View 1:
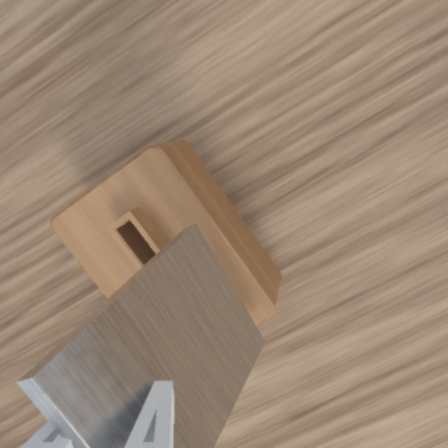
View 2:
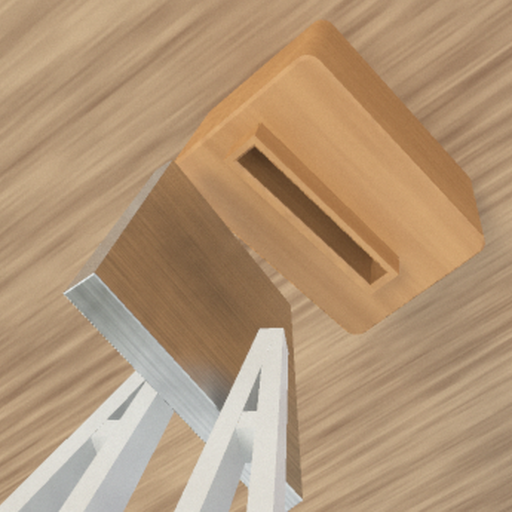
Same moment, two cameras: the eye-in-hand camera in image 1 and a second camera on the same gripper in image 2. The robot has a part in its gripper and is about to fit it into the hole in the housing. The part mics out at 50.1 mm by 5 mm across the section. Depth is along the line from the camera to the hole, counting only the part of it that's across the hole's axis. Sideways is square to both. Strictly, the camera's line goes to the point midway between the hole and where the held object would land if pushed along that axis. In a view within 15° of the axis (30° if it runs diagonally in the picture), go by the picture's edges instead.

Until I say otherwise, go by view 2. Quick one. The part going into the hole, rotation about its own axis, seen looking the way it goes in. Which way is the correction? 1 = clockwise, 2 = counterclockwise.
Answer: 2
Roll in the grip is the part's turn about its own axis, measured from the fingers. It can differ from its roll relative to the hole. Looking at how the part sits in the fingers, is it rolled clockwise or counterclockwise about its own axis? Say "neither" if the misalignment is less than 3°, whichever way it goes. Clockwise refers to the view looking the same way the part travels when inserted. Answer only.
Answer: Counterclockwise
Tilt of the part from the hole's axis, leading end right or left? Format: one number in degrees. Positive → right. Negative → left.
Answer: -5.4
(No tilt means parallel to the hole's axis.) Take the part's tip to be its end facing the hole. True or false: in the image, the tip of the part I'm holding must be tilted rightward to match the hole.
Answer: True
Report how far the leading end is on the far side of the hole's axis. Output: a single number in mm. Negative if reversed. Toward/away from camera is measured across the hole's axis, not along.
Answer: 10.5
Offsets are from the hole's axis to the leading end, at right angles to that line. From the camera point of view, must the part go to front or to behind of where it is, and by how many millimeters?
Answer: To front, 10.5 mm
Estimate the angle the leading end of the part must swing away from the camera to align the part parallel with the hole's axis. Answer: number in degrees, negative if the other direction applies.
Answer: -15.7
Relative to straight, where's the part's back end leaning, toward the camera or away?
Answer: It's leaning toward the camera.
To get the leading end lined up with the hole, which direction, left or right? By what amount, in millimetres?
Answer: Right, 20.4 mm
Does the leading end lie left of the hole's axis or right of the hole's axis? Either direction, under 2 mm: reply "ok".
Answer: Left
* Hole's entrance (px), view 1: (166, 282)
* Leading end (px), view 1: (226, 287)
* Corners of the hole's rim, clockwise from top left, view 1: (115, 229), (128, 219), (215, 333), (201, 341)
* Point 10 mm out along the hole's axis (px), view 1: (157, 292)
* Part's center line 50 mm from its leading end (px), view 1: (155, 386)
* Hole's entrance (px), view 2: (315, 220)
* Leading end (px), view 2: (226, 240)
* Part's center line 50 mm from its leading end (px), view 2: (208, 328)
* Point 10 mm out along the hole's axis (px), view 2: (311, 241)
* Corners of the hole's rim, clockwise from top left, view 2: (236, 162), (254, 147), (387, 274), (370, 286)
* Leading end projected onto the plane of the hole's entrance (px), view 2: (230, 231)
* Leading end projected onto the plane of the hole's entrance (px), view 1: (229, 282)
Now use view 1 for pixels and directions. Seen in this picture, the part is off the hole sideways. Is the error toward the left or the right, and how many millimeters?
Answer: Toward the right, 22.9 mm
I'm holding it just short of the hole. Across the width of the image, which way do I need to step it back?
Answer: To the left.
